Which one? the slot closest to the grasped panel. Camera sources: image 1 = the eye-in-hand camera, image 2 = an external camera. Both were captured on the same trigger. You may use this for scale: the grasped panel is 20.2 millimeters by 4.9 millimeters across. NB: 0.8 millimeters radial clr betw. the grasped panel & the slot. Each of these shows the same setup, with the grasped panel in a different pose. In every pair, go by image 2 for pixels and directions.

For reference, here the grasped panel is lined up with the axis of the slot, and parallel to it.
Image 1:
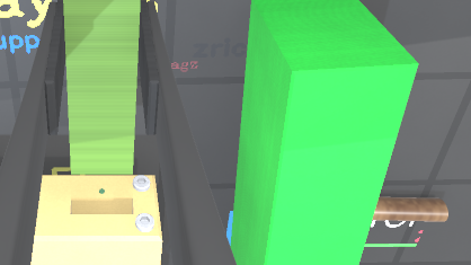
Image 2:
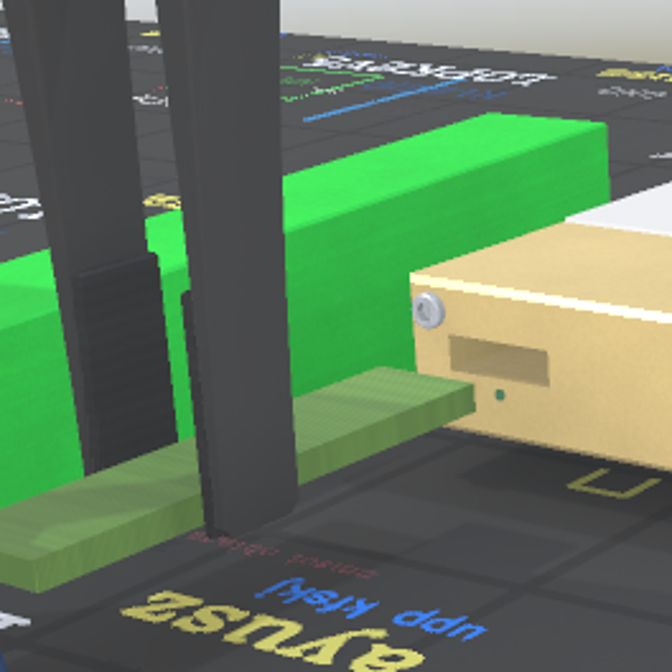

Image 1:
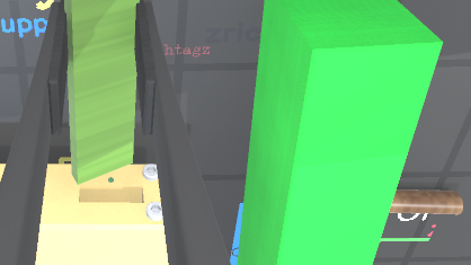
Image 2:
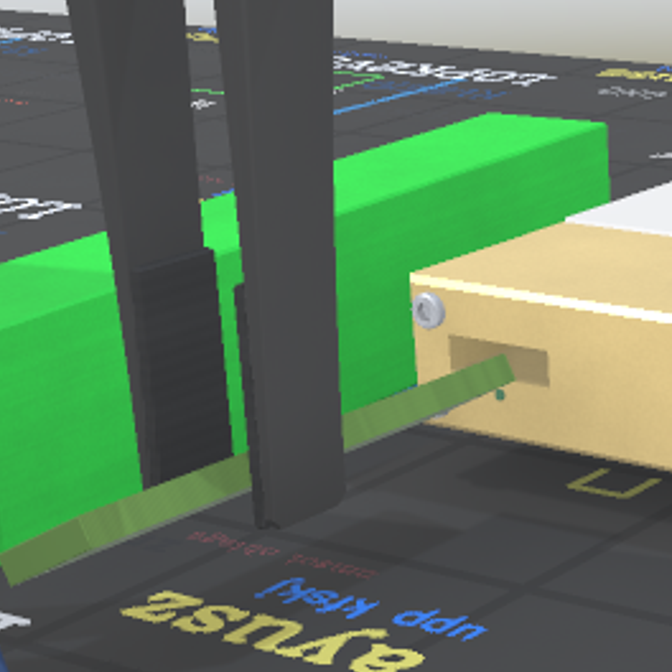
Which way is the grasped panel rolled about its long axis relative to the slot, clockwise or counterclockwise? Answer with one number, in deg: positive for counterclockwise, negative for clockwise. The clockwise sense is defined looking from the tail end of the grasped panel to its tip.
27
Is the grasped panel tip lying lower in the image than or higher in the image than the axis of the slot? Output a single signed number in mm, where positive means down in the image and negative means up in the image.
2
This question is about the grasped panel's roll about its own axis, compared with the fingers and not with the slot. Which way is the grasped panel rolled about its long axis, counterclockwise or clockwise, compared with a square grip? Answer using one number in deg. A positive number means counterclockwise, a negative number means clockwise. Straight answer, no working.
27
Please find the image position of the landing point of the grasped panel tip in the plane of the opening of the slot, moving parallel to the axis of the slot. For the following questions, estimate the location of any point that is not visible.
(512, 368)

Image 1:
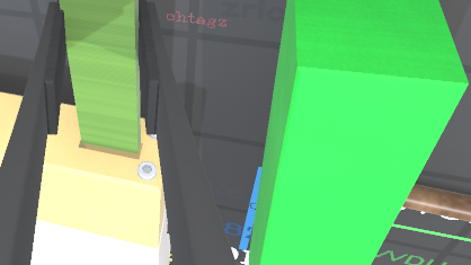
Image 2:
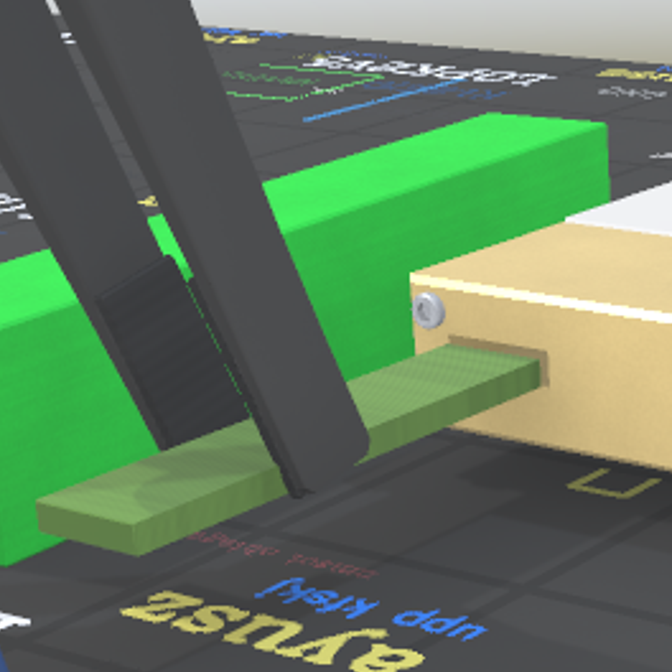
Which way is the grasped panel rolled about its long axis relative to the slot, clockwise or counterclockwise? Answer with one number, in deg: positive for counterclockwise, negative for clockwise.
0
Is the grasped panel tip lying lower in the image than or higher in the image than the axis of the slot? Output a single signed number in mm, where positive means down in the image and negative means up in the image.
0
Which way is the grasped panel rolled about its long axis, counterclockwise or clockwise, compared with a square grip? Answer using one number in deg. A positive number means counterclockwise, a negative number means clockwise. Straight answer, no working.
-15
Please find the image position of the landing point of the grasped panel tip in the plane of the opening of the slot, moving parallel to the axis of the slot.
(498, 363)
